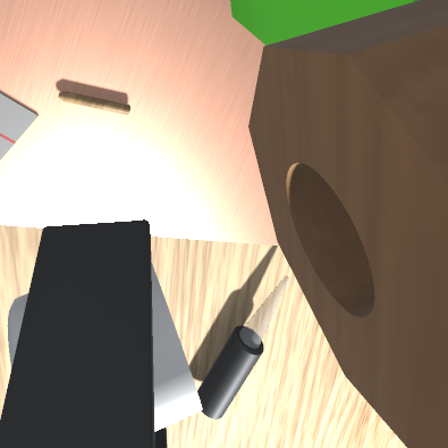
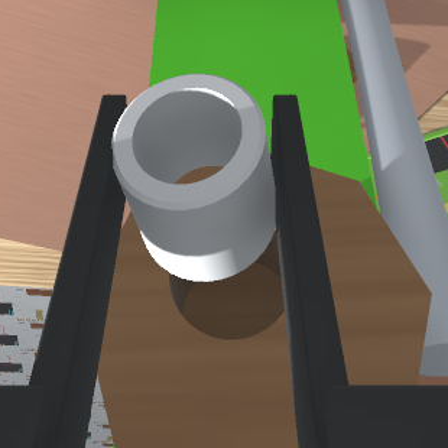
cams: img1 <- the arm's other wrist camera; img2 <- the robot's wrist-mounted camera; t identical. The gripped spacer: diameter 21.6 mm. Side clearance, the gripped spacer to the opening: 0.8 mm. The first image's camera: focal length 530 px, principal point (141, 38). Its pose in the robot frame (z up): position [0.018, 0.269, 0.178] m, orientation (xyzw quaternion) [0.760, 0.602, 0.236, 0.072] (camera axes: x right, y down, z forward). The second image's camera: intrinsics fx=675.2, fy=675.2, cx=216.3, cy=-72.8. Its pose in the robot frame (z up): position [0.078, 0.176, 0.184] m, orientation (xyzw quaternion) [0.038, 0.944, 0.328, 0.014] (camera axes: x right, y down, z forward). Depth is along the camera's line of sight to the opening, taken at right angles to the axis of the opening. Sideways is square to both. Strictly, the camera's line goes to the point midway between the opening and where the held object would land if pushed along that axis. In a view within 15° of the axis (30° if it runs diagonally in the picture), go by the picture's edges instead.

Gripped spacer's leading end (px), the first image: (171, 322)
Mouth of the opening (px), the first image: (325, 236)
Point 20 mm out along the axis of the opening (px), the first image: (204, 281)
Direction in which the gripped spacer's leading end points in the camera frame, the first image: [0.94, -0.32, 0.15]
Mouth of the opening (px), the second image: (232, 270)
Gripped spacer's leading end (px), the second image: (209, 210)
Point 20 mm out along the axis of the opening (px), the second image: (223, 213)
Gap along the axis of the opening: 27 mm
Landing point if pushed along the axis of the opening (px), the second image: (222, 286)
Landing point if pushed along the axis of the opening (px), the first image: (336, 259)

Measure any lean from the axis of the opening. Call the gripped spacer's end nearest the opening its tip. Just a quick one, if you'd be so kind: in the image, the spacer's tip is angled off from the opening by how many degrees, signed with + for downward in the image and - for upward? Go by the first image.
-2°

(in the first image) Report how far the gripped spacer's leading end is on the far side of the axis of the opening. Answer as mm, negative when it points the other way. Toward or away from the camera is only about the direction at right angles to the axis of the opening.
0

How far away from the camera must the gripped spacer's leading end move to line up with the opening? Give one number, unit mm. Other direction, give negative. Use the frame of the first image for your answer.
0

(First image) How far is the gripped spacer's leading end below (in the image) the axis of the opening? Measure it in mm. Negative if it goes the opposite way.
+3

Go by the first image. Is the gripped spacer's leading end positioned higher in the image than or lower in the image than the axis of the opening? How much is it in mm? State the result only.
Lower, 3 mm

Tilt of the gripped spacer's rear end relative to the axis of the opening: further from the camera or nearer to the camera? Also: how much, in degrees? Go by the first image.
Further, 3°

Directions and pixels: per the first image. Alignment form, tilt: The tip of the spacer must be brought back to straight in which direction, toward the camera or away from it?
The tip must be brought back 3° away from the camera.

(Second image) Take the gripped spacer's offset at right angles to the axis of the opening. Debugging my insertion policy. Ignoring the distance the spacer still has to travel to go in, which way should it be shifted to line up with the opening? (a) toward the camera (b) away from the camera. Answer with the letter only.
b

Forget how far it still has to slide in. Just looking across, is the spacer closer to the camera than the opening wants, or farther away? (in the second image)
closer
